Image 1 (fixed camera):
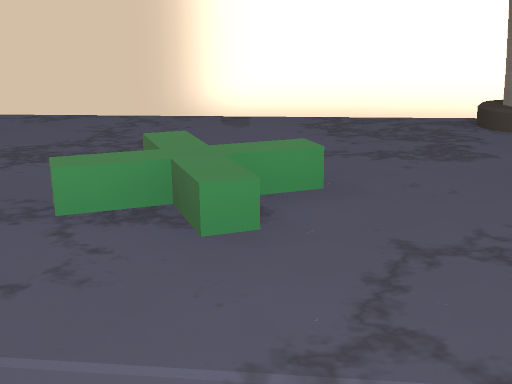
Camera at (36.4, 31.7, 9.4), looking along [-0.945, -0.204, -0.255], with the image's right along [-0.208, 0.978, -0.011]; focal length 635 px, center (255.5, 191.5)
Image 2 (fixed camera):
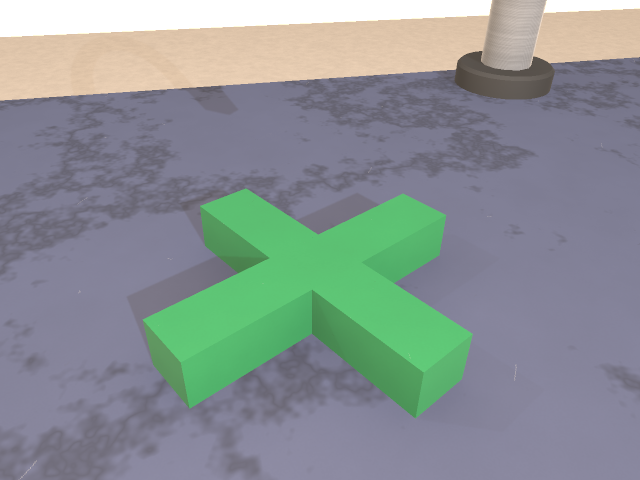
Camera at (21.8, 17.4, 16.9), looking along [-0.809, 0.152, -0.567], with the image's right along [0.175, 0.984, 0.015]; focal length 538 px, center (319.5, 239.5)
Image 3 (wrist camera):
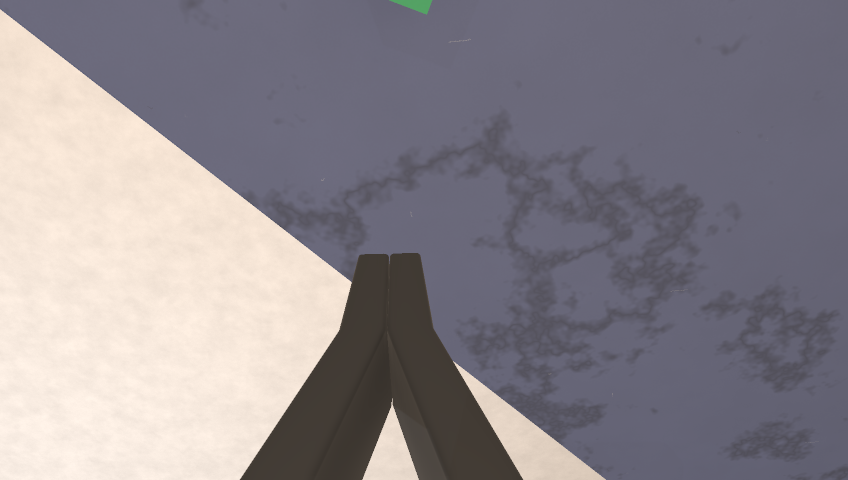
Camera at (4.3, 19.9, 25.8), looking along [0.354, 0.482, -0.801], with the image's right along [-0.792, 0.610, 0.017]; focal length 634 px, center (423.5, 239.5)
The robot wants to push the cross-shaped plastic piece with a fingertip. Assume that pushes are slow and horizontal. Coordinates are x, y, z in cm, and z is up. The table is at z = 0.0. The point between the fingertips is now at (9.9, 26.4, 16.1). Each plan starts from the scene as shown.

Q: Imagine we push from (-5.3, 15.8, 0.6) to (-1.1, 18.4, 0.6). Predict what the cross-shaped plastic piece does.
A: It slides along with almost no turn.

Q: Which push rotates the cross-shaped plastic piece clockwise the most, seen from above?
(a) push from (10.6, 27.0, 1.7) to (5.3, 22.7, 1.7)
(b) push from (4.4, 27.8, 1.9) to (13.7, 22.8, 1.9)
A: (b)

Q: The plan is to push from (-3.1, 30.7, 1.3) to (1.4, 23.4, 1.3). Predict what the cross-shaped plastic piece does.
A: It slides along with almost no turn.

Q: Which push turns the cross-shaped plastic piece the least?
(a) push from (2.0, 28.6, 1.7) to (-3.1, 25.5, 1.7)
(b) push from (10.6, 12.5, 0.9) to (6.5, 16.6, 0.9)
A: (b)
